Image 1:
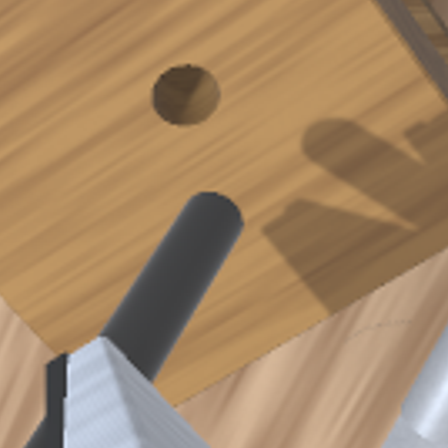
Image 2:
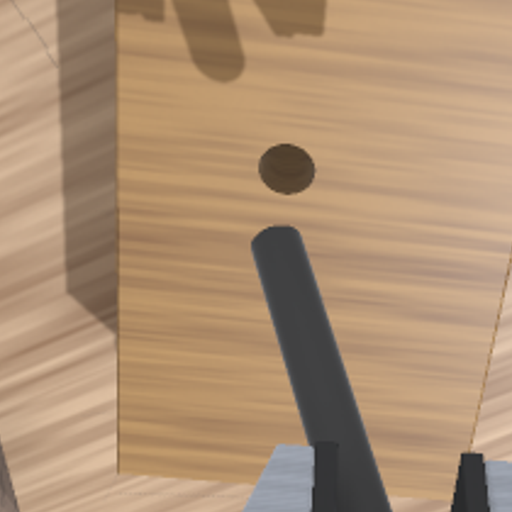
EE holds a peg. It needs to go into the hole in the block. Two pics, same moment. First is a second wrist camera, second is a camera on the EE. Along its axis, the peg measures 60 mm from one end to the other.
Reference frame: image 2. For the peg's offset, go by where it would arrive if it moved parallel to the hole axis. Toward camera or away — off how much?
2.0 mm toward the camera.
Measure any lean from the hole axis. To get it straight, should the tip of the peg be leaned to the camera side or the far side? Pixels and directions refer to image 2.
Lean it 14° to the far side.
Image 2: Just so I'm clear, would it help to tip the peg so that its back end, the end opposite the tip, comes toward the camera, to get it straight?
Yes
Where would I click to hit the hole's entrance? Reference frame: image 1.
[185, 95]
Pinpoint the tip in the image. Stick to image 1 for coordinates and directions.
[213, 219]
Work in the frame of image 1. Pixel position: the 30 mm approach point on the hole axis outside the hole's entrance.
[207, 256]
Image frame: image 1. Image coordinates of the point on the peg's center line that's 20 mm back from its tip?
[139, 336]
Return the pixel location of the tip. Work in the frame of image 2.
[276, 243]
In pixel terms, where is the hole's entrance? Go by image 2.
[286, 169]
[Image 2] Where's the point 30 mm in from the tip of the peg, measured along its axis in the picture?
[345, 463]
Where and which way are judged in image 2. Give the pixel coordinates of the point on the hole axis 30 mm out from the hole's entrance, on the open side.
[270, 301]
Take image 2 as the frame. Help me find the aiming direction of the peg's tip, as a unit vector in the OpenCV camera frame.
[-0.30, -0.77, 0.57]
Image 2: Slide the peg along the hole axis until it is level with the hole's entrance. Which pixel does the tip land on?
[287, 155]
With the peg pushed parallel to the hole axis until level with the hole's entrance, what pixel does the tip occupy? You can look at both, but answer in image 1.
[197, 109]
